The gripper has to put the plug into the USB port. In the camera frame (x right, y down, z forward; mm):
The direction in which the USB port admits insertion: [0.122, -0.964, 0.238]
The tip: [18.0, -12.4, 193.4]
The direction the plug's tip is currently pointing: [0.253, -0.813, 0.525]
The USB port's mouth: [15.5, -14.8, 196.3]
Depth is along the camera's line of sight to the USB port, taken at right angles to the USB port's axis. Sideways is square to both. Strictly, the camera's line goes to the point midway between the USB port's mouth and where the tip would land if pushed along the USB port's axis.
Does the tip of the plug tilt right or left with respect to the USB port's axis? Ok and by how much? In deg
Right, 7 degrees

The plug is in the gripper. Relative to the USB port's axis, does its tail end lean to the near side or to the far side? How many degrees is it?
Near side, 19 degrees

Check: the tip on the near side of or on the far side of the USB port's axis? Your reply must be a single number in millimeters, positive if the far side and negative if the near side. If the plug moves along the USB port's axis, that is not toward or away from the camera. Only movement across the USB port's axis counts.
-2.0

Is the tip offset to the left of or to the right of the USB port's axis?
Right
